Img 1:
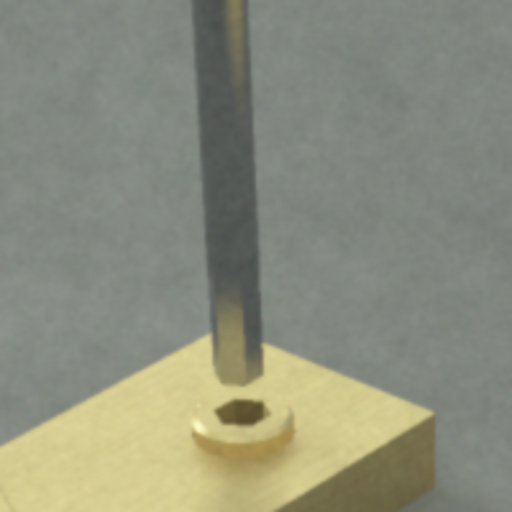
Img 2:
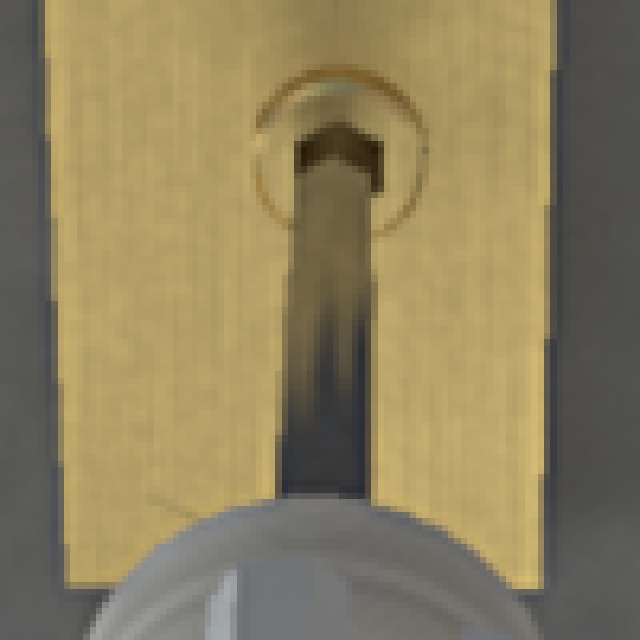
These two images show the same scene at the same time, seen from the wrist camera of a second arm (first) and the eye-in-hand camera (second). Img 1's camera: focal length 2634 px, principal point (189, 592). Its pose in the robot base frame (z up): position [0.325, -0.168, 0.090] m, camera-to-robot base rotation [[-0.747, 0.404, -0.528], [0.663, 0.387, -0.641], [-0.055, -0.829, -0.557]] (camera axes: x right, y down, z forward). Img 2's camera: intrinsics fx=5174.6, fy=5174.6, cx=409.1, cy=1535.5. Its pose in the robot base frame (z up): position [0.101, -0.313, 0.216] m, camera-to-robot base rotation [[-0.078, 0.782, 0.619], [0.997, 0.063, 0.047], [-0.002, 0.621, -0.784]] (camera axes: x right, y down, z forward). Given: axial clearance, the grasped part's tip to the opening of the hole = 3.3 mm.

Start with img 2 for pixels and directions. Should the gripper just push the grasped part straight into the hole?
Yes. It's lined up and straight, so guide it straight in.

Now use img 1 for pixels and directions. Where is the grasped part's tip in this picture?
(238, 375)

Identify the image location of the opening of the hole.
(242, 412)

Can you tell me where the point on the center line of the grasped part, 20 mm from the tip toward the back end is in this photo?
(227, 147)

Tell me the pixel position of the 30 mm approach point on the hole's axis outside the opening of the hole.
(225, 65)

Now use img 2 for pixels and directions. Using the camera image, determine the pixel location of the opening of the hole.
(339, 167)

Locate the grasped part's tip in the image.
(333, 196)

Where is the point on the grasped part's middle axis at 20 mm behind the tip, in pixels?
(327, 385)

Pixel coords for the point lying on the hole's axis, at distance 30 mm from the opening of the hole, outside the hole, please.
(330, 454)

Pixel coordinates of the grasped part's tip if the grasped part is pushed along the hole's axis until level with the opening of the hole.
(334, 167)

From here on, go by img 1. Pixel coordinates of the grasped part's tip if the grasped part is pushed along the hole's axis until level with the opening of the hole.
(240, 411)
